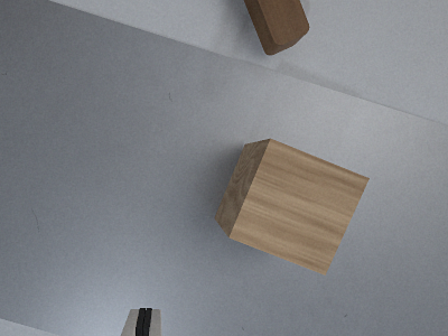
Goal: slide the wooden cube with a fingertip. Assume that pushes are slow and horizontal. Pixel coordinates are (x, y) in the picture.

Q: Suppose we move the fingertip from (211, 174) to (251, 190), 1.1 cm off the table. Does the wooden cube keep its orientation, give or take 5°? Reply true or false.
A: true
